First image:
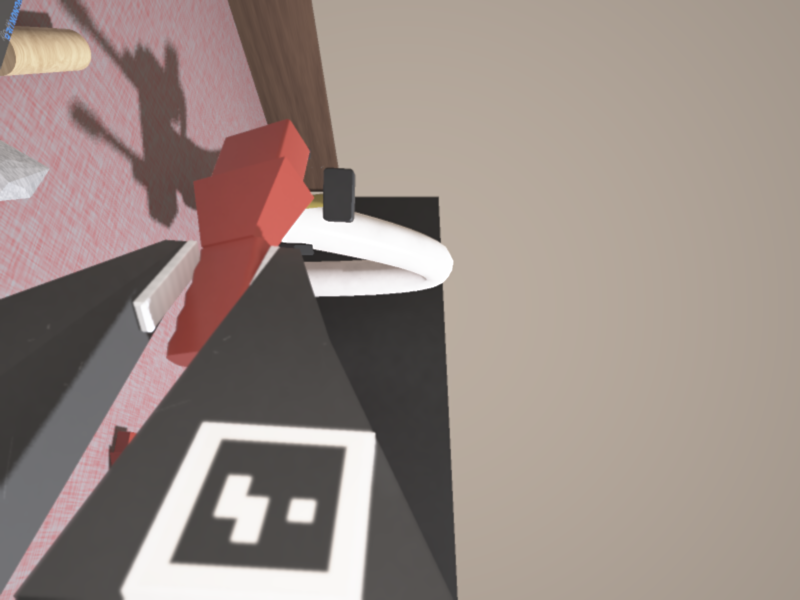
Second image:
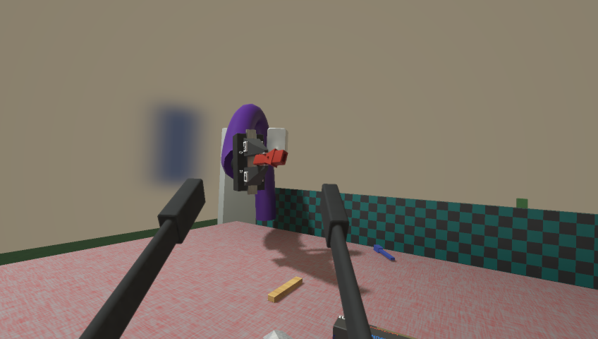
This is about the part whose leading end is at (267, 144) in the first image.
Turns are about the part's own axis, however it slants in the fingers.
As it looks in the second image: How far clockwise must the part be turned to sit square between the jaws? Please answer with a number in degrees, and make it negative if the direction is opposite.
-23

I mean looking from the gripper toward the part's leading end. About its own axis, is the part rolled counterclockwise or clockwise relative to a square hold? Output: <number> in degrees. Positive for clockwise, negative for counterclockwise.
-23

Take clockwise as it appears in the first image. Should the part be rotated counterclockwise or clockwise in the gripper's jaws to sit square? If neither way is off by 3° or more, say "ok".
clockwise

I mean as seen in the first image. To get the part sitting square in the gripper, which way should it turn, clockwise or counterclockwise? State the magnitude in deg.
clockwise, 23°
